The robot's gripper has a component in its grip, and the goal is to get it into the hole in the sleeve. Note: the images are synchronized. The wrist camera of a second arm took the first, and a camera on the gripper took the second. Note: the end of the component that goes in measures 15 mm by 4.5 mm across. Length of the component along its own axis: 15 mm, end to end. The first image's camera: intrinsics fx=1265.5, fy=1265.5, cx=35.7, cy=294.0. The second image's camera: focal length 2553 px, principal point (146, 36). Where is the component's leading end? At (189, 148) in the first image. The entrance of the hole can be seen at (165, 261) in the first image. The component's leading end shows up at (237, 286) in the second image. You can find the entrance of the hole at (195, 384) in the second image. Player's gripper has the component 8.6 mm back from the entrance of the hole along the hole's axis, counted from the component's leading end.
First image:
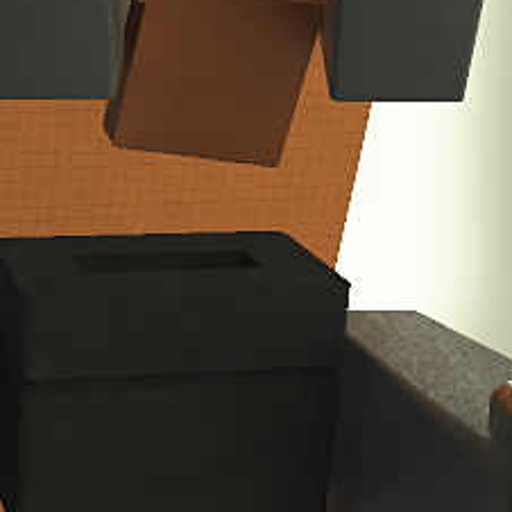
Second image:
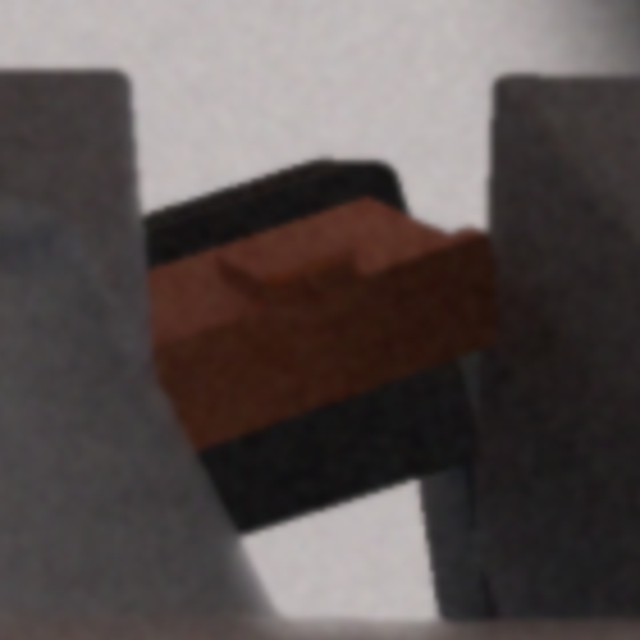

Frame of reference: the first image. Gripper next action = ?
Swing the component's tail end 10° left and 7° farther from the camera, pivoting on its leading end. Shift the component 1.4 mm left and 5.6 mm closer to the camera. Then push it straight in.
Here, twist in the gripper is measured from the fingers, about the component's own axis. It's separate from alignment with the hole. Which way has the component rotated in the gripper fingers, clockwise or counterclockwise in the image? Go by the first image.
Counterclockwise
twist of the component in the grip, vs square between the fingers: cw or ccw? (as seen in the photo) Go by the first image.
ccw
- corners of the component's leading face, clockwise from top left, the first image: (101, 128), (261, 149), (277, 169), (111, 148)
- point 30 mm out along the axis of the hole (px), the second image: (258, 452)
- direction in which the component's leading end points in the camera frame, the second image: [-0.25, -0.08, 0.97]
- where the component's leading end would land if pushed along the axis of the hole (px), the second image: (221, 277)
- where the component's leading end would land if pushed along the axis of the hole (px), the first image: (183, 243)
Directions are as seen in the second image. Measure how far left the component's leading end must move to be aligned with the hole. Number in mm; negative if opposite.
1.4
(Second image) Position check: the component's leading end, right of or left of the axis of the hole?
right
